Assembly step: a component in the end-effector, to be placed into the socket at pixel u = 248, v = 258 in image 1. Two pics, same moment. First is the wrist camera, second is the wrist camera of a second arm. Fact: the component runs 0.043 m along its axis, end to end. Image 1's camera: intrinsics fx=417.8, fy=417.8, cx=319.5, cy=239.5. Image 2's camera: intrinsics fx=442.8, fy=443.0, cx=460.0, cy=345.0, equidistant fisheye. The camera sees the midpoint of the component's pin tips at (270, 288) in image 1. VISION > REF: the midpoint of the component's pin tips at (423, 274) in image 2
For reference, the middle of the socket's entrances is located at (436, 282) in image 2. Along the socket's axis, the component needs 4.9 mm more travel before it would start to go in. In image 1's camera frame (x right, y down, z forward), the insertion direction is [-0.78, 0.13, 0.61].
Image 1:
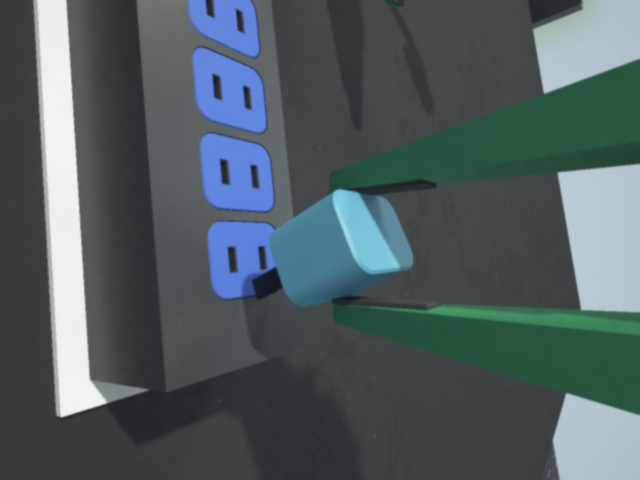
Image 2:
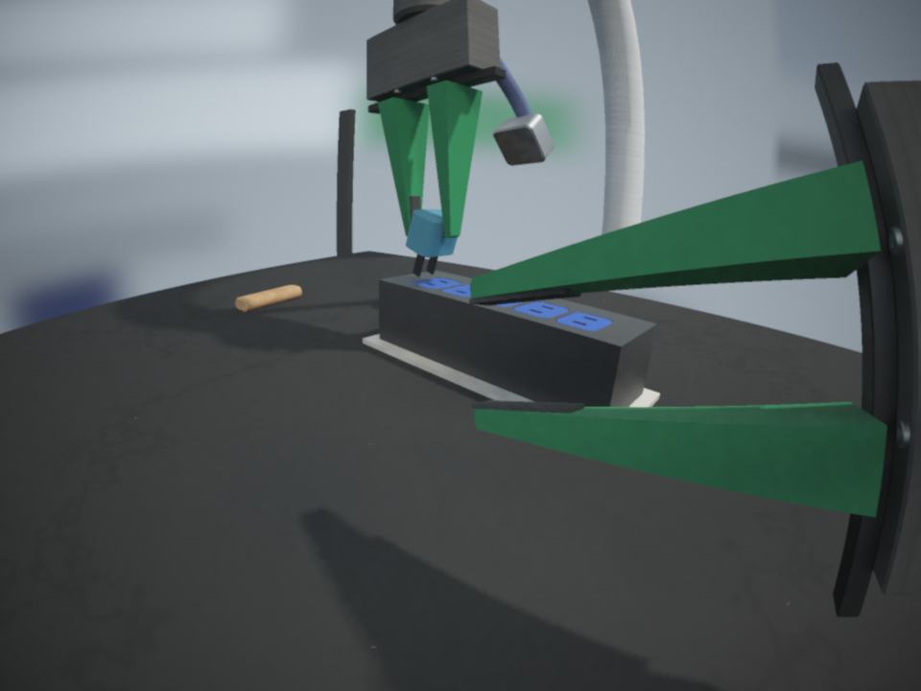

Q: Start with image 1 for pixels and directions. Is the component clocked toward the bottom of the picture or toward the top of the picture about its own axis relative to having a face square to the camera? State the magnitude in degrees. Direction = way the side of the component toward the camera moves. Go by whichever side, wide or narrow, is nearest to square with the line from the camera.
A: 14.6 deg up
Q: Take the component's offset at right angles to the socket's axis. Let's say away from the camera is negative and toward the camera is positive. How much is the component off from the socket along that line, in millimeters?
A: -3.3 mm
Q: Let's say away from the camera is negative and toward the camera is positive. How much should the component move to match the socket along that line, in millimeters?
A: +3.3 mm
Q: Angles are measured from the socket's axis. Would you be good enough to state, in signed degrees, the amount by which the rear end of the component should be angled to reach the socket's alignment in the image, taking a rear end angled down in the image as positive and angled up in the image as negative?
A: +17.1°
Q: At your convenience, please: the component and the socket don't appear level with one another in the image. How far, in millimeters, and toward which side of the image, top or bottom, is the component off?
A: Toward the bottom, 10.1 mm
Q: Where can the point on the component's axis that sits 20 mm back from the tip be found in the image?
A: (315, 263)
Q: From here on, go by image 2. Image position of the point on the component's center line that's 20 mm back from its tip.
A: (430, 247)
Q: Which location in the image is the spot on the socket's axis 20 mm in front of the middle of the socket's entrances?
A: (437, 253)
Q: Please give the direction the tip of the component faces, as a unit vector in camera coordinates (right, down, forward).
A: [-0.27, 0.82, 0.51]
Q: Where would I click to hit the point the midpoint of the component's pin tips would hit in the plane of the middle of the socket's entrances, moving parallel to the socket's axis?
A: (422, 281)
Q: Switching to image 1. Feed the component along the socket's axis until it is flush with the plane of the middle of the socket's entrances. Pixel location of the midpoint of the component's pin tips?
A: (259, 289)
